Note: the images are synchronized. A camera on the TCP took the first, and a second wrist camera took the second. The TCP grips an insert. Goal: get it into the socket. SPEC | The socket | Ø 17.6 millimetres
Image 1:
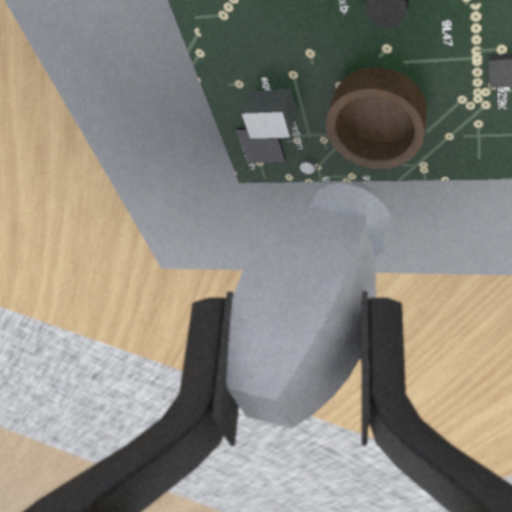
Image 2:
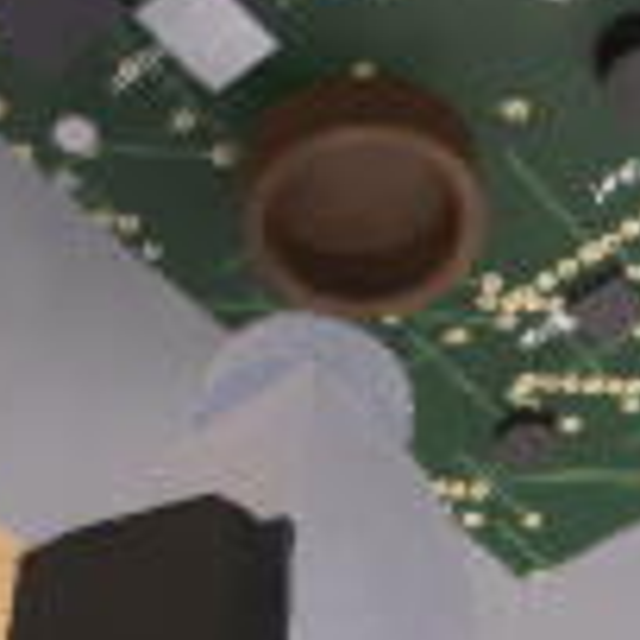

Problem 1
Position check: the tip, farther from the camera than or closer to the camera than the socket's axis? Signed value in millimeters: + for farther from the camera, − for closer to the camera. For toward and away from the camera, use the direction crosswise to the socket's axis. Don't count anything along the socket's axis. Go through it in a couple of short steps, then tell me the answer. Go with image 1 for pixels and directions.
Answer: Image 1: tip at (359, 199), socket at (374, 131)
Image 2: tip at (314, 371), socket at (365, 228)
Let g be the gap along the axis, d the offset away from image 1's camera, and s the offset to the right in image 1
s ≈ 0.0 mm
In image 1 it looks 14.5 mm out along the axis: 0.63 g + 0.78 d = 14.5
In image 2 it looks -5.4 mm across the axis (right is positive): -0.96 d + 0.28 s = -5.4
Solving: g = 16.1 mm, d = 5.6 mm
Answer: 5.6
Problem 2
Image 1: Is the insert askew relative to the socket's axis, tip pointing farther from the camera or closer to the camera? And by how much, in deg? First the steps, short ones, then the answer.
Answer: If it were straight, the insert would be seen about 45° from end-on
It's seen about 51° from end-on
Its tail end leans 51 - 45 = 6° farther from the camera, so its tip points closer to the camera
Answer: 6° closer
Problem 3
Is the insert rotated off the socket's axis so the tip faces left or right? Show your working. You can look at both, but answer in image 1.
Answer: Tip at (359, 199)
30 mm back along its center line: (305, 313)
If it were straight, that would be at (334, 314)
The difference has a component of 28.4 px left
At about 5.47 px/mm, that's 28.4 / 5.47 = 5.2 mm
Its tail end leans asin(5.2 / 30) = 10° that way, so its tip points right
Answer: Right
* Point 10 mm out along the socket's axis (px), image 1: (367, 160)
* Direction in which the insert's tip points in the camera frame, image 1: [0.34, -0.75, 0.57]
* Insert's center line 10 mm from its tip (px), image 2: (300, 446)
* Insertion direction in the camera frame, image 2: [-0.08, -0.72, 0.69]
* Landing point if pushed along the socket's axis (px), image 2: (307, 247)
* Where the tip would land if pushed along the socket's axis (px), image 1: (370, 150)
